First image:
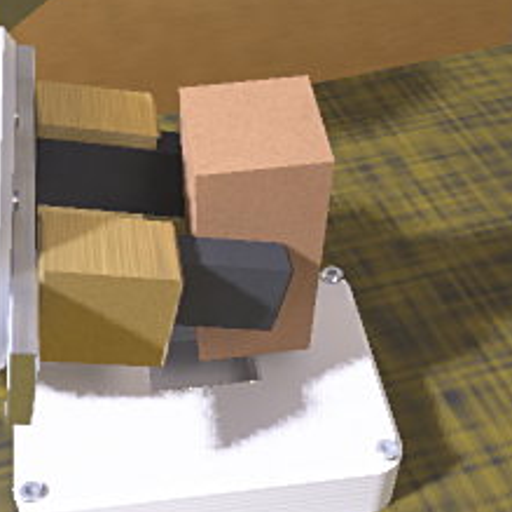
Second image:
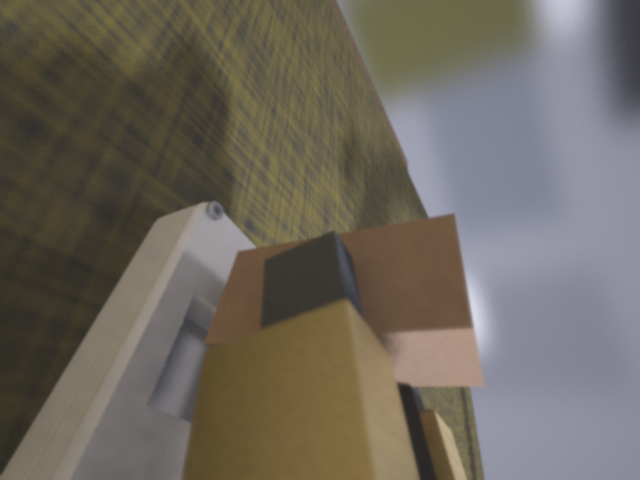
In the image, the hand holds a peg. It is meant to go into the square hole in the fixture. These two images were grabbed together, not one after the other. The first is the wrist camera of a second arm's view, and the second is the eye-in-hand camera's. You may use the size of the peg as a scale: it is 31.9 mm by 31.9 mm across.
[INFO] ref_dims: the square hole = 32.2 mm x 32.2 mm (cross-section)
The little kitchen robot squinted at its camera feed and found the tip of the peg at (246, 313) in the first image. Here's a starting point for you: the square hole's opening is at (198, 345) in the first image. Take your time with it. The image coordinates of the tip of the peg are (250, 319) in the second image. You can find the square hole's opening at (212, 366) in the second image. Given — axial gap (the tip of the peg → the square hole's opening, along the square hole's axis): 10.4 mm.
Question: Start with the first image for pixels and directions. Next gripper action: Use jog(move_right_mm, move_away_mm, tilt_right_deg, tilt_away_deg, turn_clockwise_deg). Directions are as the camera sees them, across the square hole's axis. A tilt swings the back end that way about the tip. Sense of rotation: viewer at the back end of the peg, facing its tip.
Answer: jog(-14.8, -2.5, -1, 5, 0)
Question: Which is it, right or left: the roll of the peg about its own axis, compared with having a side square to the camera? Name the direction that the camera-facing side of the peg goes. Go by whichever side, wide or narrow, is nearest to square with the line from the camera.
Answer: Right
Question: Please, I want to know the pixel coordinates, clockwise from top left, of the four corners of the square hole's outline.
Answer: (142, 314), (242, 303), (258, 377), (151, 390)
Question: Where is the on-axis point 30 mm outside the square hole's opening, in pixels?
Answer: (195, 269)
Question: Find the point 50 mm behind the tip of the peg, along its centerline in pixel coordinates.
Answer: (251, 179)
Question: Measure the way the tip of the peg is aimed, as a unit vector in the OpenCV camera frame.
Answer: [0.03, 0.53, 0.85]
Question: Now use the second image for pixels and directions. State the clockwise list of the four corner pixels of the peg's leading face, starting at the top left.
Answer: (237, 251), (282, 301), (262, 386), (203, 343)
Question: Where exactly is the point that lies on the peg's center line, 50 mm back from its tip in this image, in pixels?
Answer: (404, 305)
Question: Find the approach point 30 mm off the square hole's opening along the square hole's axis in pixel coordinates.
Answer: (293, 361)
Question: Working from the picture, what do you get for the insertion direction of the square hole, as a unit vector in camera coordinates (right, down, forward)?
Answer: [-0.88, 0.21, 0.43]
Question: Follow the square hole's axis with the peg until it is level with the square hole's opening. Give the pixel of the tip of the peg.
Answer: (225, 322)
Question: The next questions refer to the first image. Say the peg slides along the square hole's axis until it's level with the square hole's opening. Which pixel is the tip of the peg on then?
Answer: (246, 338)
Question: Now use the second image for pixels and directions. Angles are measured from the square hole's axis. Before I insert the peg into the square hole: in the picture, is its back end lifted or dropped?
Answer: Dropped
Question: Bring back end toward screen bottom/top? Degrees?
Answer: Toward screen top, 2°
